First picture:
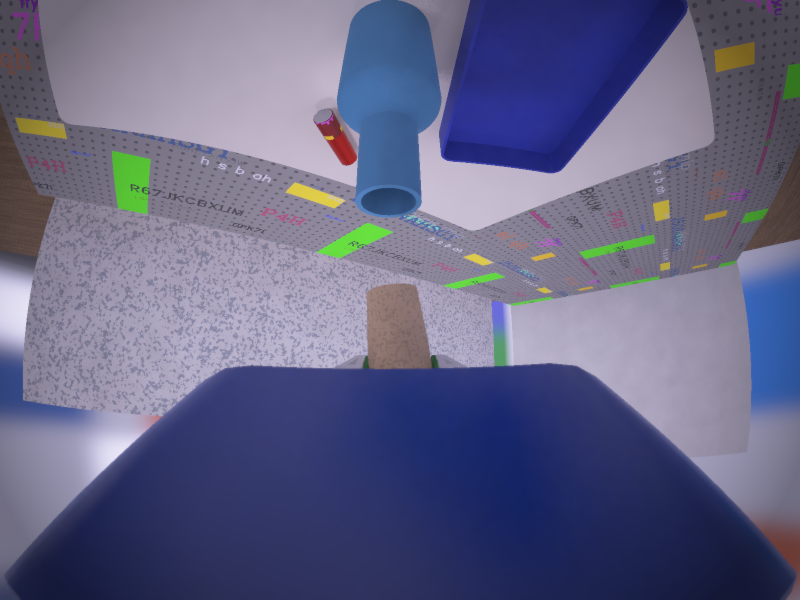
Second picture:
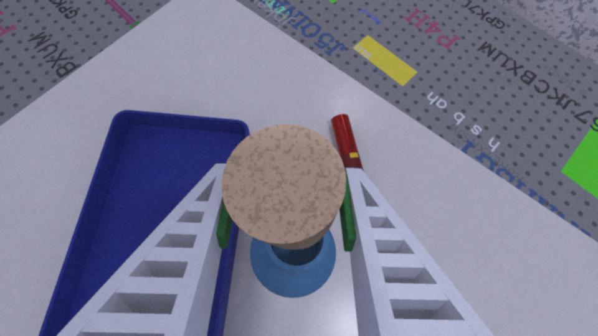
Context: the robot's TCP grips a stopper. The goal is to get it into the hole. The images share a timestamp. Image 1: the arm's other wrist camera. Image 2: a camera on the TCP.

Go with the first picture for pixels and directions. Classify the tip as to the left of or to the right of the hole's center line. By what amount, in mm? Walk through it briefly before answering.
Tip at x=391, y=291, hole at x=388, y=202
Gap along the axis ≈ 38.2 mm
Pushed straight in, it lands at x=391, y=203
Its miss has a component of 3.0 px right
Scale that way ≈ 2.38 px/mm
Offset = 3.0 / 2.38 = 1.3 mm
Answer: 1.3 mm right
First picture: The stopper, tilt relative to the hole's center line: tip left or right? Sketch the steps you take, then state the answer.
Tip at x=391, y=291
20 mm back along its center line: x=397, y=342
If it were straight, that would be at x=391, y=343
The difference has a component of 5.7 px right
At about 2.69 px/mm, that's 5.7 / 2.69 = 2.1 mm
Its back end leans asin(2.1 / 20) = 6° that way, so its tip points left
Answer: left
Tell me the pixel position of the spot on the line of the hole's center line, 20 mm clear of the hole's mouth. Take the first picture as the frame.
x=388, y=246
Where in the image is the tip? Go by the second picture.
x=297, y=217
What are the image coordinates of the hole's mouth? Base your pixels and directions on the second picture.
x=296, y=237
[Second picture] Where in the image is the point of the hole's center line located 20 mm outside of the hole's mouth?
x=298, y=230
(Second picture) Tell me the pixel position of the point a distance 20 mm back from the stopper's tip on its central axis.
x=292, y=203
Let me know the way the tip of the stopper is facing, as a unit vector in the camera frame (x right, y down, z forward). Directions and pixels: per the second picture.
[0.07, 0.34, 0.94]
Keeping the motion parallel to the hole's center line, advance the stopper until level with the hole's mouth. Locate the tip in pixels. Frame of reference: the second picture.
x=294, y=235
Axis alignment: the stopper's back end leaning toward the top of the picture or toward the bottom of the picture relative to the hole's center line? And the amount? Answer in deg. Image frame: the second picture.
1° down
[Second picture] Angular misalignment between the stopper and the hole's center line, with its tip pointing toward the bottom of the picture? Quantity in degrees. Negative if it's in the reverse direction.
-1
